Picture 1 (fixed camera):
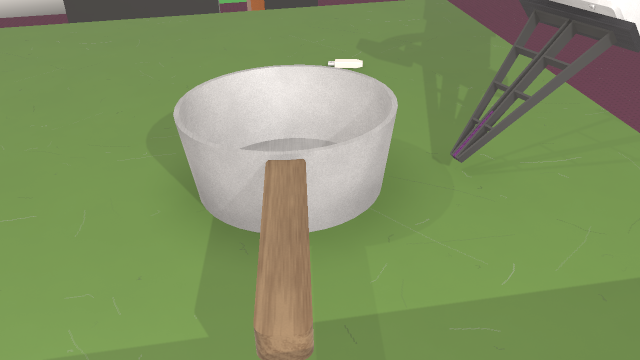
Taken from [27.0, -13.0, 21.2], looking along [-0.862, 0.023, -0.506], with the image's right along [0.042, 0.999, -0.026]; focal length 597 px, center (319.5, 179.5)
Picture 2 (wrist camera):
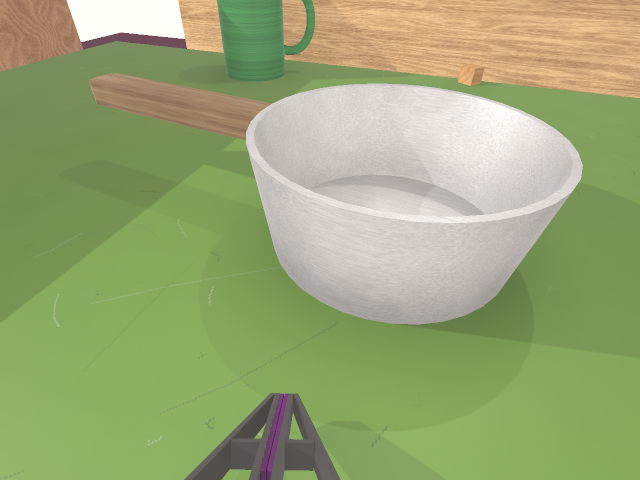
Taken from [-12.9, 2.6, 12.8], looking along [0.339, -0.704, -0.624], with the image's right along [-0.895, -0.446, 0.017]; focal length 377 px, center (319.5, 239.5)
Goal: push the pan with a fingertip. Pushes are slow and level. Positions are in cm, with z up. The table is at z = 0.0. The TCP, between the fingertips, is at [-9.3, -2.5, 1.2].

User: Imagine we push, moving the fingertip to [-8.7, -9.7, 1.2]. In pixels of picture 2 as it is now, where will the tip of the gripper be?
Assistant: [352, 262]

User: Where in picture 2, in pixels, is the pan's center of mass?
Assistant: [377, 195]

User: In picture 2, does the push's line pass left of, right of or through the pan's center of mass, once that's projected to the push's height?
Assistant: Through it

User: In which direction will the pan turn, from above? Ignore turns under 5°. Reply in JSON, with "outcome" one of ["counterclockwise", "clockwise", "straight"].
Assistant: {"outcome": "straight"}

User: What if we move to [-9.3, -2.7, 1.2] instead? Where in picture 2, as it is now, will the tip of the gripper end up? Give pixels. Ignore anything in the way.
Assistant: [287, 397]
